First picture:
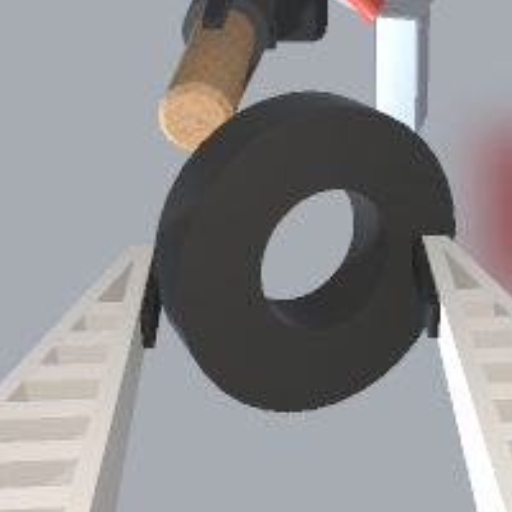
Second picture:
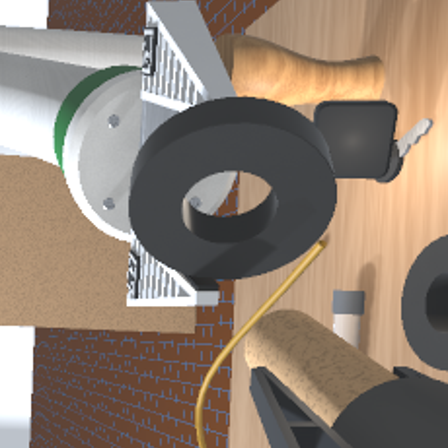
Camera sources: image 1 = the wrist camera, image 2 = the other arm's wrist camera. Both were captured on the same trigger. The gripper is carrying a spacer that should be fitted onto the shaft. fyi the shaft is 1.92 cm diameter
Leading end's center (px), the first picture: (295, 234)
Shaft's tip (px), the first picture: (195, 120)
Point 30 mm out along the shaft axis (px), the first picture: (172, 186)
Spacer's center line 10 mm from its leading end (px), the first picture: (318, 253)
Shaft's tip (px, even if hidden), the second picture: (280, 343)
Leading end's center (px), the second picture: (228, 209)
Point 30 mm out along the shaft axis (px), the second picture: (241, 310)
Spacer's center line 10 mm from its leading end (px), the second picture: (227, 188)
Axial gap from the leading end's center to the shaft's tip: 44 mm
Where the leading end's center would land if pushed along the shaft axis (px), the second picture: (285, 236)
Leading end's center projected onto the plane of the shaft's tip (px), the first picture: (304, 128)
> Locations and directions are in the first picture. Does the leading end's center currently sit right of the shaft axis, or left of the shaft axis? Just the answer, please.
Right
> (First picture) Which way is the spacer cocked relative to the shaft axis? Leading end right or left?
Left
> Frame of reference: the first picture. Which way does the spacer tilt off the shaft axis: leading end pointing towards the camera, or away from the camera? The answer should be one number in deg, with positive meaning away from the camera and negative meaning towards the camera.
19
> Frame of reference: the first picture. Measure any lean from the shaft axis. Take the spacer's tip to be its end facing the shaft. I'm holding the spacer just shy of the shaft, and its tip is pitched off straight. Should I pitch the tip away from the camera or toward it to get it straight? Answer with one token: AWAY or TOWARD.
TOWARD
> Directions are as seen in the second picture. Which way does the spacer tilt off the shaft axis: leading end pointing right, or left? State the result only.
Left
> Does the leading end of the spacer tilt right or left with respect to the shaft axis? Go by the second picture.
Left
